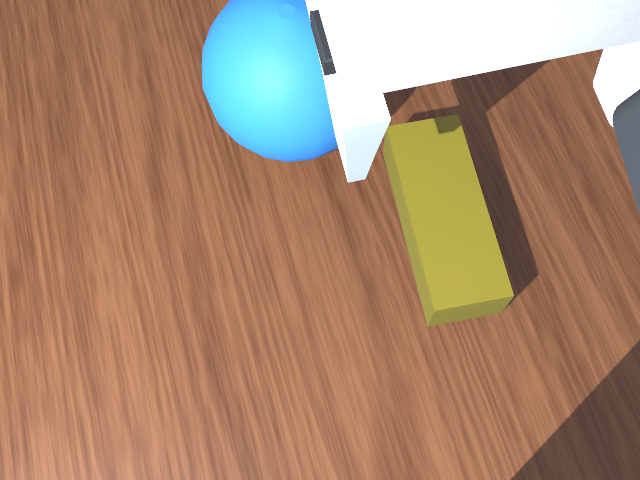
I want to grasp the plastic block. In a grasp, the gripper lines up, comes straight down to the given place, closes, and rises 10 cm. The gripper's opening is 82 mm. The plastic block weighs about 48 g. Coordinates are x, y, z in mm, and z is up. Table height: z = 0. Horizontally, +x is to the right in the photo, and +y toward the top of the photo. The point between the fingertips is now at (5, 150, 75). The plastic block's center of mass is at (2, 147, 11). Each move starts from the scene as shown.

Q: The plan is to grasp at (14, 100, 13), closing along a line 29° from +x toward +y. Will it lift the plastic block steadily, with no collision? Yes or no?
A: No

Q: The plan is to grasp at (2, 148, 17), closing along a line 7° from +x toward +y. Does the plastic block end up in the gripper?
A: Yes.

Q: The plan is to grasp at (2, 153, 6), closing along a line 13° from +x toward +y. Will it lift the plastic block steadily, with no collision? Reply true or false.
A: true

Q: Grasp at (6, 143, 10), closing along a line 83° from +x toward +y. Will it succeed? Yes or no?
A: No

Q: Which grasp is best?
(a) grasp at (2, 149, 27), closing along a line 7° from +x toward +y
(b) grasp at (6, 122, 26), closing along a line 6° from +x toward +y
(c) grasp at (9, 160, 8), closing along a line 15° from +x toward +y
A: (c)

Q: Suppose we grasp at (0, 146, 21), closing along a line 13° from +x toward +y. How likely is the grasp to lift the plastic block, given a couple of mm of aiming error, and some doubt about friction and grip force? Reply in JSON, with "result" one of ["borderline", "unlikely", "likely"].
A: {"result": "borderline"}

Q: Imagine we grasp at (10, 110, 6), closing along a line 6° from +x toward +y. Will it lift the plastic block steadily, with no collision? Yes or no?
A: Yes

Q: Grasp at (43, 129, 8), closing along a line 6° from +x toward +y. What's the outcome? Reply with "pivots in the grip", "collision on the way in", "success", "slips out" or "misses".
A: collision on the way in
